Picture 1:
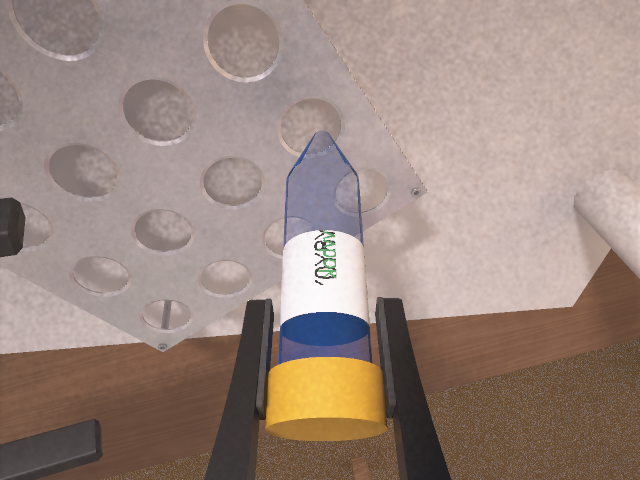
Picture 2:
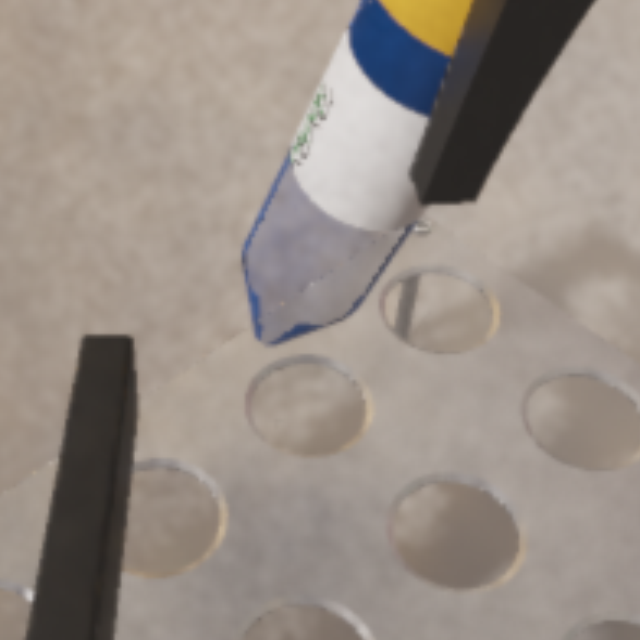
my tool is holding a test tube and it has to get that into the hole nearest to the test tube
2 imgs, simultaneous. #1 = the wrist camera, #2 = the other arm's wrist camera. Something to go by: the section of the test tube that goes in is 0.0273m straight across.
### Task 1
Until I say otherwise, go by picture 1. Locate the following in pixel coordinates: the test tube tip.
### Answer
x=321, y=136

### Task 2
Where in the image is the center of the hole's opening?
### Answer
x=311, y=128

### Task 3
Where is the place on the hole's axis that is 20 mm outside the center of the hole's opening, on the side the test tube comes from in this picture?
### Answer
x=318, y=150

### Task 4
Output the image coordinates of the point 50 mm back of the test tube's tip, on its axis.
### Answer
x=323, y=240

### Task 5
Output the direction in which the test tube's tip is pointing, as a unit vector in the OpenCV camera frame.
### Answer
[-0.01, -0.84, 0.55]

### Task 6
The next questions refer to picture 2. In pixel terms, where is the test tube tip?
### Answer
x=268, y=333

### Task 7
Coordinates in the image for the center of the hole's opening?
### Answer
x=308, y=404

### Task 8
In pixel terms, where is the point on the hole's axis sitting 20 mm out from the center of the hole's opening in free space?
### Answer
x=313, y=352

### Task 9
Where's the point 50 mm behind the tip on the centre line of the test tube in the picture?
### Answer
x=351, y=189

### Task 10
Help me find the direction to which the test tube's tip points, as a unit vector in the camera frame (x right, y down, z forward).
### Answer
[-0.28, 0.49, 0.83]

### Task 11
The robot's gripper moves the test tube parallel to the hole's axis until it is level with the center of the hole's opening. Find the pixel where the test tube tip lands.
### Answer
x=265, y=407

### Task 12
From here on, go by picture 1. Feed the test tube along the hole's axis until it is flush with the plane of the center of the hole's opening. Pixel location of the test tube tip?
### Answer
x=312, y=106

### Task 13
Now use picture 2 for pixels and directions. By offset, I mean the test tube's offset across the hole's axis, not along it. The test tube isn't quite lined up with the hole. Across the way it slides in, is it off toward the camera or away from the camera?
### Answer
toward

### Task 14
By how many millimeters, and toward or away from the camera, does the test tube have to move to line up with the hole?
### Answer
2.0 mm away from the camera.

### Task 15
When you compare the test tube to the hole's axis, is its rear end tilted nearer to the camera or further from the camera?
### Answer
nearer

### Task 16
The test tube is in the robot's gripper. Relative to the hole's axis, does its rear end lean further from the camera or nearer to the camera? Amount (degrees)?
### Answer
nearer, 5 degrees
